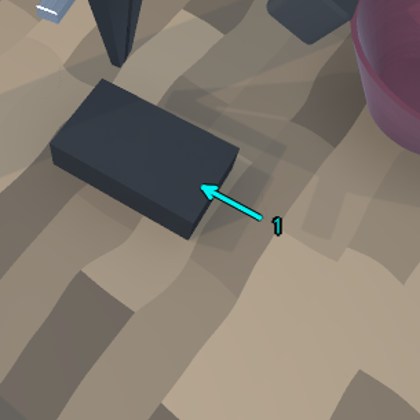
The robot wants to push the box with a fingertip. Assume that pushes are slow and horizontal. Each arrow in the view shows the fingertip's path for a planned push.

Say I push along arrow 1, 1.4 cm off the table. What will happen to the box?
It slides along with almost no turn.
